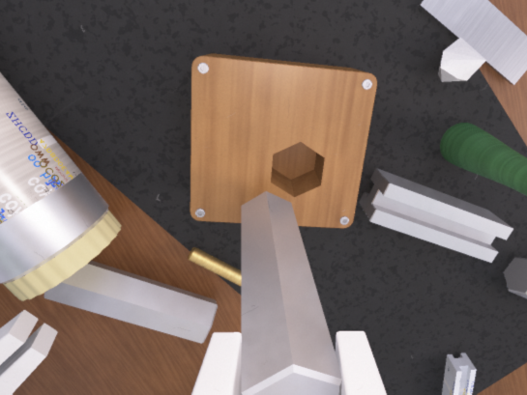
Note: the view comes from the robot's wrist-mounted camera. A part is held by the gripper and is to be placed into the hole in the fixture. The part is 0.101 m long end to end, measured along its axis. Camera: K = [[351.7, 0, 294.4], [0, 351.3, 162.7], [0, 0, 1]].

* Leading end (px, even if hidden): (266, 215)
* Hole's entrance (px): (297, 170)
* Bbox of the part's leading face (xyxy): [243, 193, 288, 237]
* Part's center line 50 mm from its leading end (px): (275, 279)
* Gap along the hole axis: 10 mm
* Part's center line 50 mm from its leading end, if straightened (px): (267, 276)
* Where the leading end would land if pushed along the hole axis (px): (266, 207)
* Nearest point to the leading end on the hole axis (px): (299, 176)
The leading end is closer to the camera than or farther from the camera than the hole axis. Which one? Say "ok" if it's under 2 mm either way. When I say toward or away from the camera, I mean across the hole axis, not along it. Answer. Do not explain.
Farther
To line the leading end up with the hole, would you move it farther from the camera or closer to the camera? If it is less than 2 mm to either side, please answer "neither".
Closer
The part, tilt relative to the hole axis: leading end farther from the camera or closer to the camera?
Closer
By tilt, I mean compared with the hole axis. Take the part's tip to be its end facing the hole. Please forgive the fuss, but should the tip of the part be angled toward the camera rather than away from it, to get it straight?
No
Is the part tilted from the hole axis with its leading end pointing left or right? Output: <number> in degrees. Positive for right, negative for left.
-3
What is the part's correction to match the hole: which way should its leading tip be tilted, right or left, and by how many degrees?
Right, 3 degrees
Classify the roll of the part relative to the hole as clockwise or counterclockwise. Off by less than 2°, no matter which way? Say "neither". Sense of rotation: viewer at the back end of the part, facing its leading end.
Counterclockwise
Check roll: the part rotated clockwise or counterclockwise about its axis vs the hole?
Counterclockwise
